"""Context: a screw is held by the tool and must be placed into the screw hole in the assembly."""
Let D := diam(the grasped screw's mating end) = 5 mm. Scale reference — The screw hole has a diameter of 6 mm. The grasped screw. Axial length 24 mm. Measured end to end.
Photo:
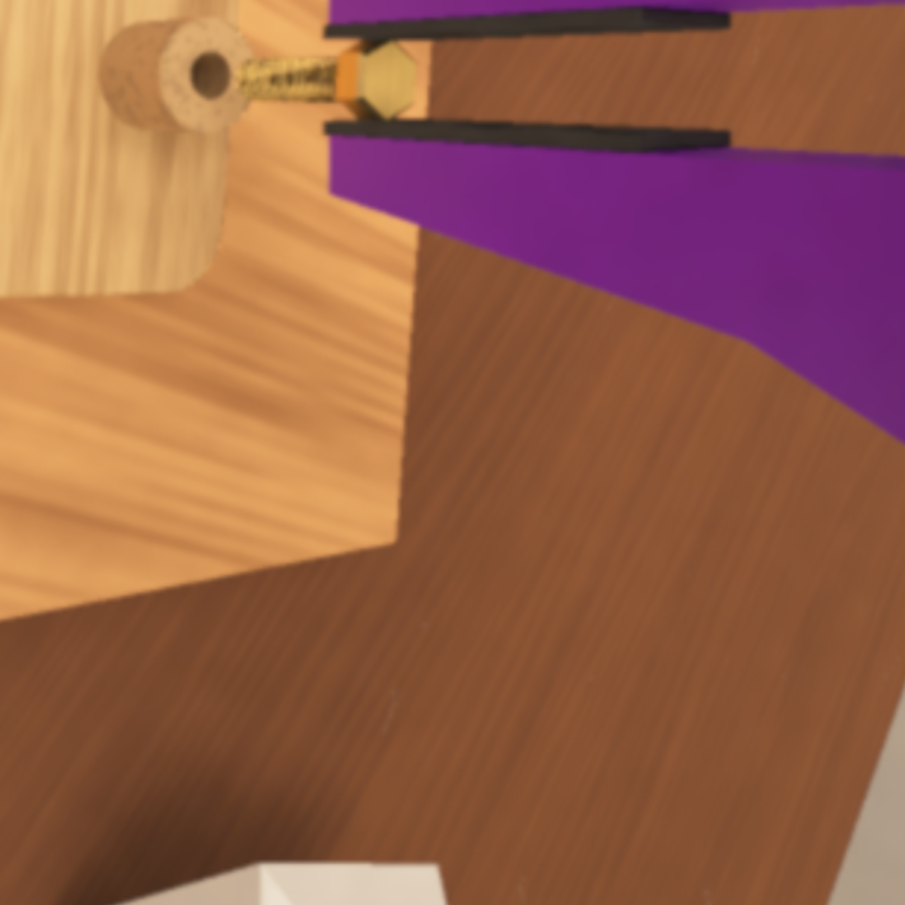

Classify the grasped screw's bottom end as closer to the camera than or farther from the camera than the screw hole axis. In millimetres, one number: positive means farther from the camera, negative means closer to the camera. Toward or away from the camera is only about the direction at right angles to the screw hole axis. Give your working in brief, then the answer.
Tip at (252, 79), screw hole at (210, 75)
Gap along the axis ≈ 8.5 mm
Pushed straight in, it lands at (211, 79)
Its miss has a component of 0.6 px farther from the camera
Scale that way ≈ 6.89 px/mm
Offset = 0.6 / 6.89 = 0.1 mm
So: 0.1
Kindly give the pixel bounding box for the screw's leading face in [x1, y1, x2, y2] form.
[234, 59, 268, 100]
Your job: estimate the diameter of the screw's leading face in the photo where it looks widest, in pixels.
41 px
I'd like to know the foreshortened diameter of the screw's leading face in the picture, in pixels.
34 px
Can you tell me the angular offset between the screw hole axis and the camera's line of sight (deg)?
34°
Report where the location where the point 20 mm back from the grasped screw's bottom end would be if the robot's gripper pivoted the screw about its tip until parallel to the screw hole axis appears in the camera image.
(366, 79)
